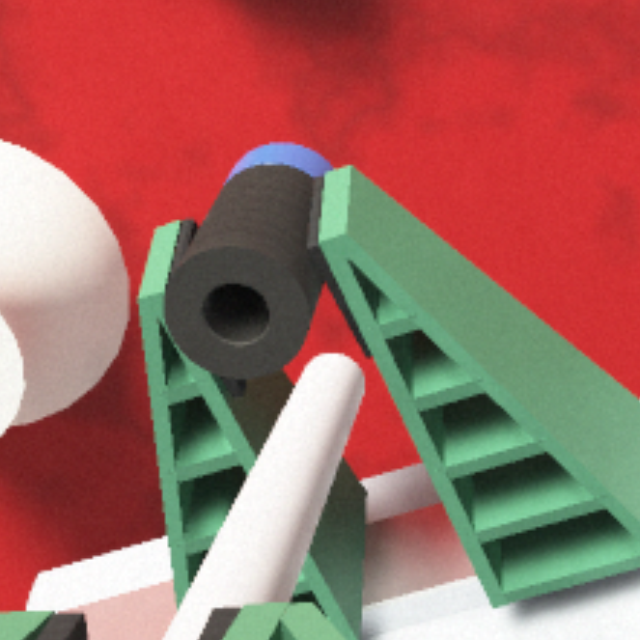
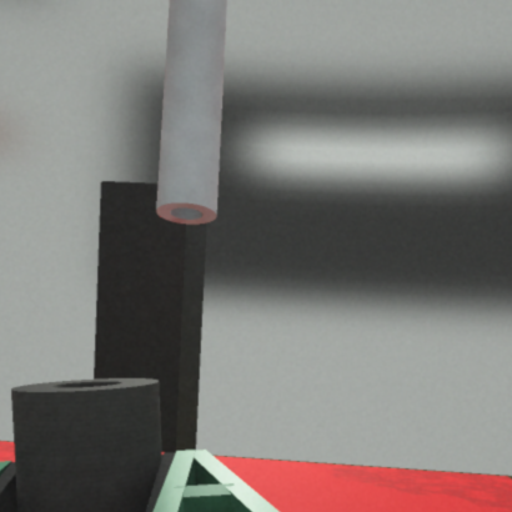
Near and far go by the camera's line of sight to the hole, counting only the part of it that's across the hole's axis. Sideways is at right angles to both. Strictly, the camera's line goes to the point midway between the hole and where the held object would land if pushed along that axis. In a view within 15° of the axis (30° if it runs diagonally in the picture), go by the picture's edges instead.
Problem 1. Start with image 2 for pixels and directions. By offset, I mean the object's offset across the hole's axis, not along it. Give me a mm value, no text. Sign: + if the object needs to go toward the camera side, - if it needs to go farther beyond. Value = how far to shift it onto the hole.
-5.5
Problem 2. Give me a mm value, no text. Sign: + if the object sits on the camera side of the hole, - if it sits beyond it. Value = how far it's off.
5.5
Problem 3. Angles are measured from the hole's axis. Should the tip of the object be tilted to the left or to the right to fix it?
The tip should be tilted to the right.
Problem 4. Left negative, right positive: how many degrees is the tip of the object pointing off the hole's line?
-6°
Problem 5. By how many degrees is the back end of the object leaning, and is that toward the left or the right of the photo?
6°, toward the right.
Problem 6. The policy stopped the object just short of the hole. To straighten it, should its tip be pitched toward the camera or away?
Its tip should be pitched away from the camera.
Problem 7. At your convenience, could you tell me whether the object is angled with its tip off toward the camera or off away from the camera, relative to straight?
Toward
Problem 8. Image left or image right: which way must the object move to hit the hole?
Image left
